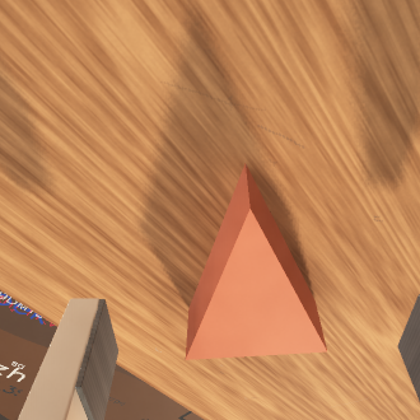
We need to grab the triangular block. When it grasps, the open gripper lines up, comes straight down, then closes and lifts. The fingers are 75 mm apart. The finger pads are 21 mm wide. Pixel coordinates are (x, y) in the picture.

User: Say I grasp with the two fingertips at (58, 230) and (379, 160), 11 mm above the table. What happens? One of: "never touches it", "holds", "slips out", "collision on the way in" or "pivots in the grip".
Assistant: holds
